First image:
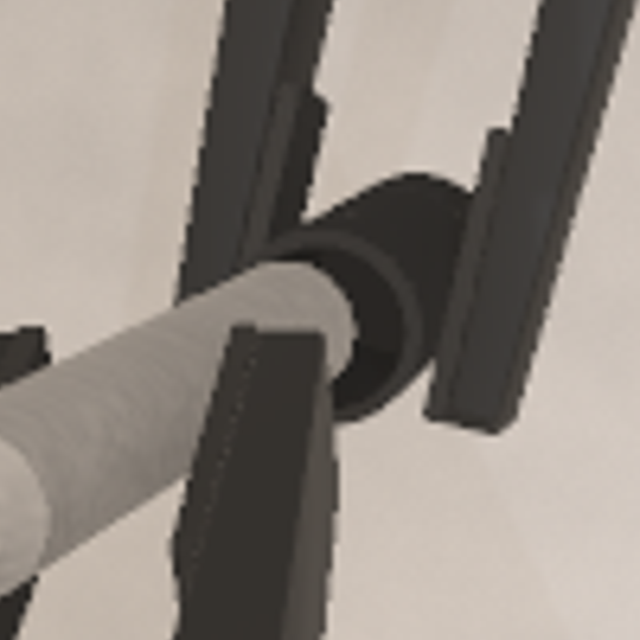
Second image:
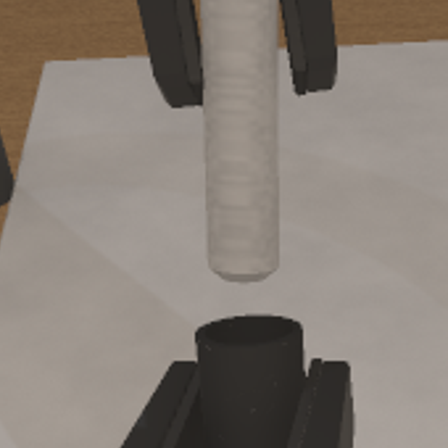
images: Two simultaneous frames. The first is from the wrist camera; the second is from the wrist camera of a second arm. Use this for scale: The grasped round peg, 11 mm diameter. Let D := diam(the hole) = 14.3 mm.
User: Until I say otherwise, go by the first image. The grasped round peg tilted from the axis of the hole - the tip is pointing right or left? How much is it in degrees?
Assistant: Right, 3 degrees

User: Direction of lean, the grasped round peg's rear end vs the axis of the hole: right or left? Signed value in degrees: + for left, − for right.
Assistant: 3

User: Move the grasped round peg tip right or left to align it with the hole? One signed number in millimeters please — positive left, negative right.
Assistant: 0

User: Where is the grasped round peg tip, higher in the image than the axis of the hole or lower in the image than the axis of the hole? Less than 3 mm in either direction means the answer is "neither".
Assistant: neither

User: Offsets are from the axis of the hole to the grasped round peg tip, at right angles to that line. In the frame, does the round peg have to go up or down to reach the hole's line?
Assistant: It has to go down in the frame.

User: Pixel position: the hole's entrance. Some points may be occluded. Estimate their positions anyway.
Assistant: [323, 328]

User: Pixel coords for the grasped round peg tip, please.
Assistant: [295, 324]

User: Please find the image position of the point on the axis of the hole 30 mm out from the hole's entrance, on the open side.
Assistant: [226, 398]

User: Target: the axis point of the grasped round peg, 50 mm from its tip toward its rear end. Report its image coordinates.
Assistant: [55, 459]

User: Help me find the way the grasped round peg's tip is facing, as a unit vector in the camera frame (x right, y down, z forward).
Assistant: [0.14, -0.22, 0.97]

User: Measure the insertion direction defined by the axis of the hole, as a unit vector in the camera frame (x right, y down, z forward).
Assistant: [0.08, -0.22, 0.97]

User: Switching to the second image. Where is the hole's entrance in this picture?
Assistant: [249, 330]

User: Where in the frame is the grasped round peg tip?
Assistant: [243, 276]

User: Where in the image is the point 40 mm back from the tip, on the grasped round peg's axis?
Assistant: [239, 11]

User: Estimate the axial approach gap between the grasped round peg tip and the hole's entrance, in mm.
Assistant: 10 mm

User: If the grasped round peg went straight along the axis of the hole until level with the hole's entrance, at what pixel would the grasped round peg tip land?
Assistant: [248, 334]

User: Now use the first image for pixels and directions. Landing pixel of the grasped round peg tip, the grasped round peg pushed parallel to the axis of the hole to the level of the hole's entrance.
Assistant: [323, 304]
